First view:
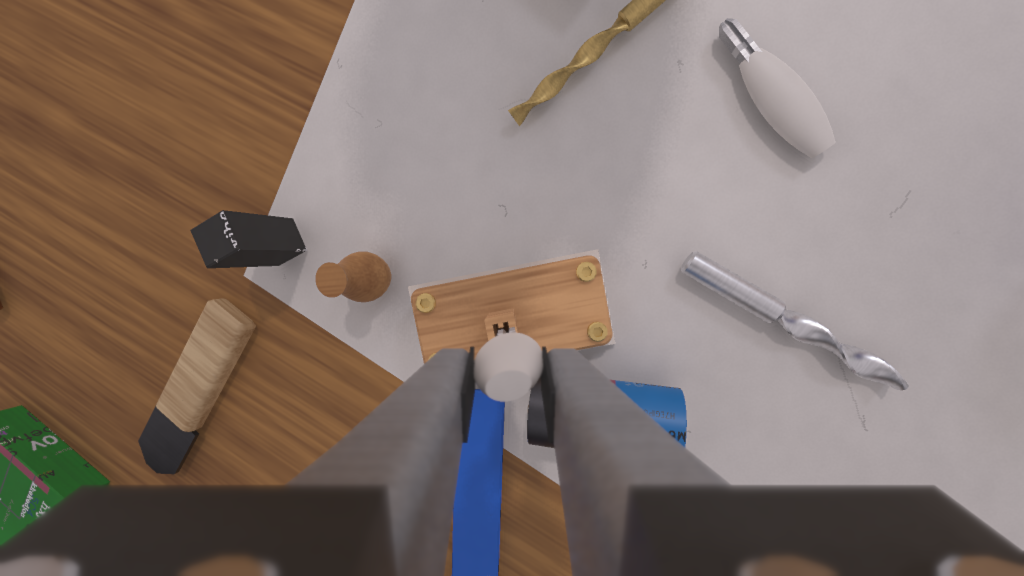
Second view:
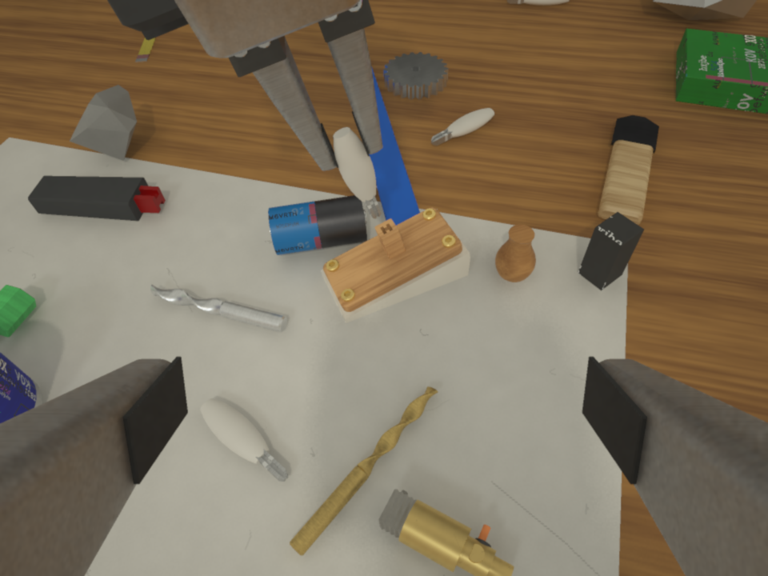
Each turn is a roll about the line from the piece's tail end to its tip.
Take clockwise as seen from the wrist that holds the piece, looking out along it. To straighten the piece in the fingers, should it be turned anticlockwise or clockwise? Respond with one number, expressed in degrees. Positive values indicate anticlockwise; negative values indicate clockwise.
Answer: -13
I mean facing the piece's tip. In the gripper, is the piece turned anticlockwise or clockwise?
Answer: Clockwise
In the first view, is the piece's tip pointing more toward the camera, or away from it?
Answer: Away
